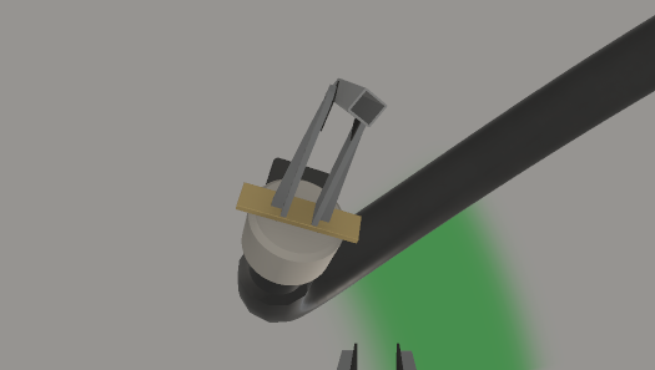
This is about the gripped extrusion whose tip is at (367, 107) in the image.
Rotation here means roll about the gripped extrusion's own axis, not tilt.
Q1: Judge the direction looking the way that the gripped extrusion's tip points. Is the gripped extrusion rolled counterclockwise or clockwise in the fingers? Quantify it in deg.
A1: 20° counterclockwise
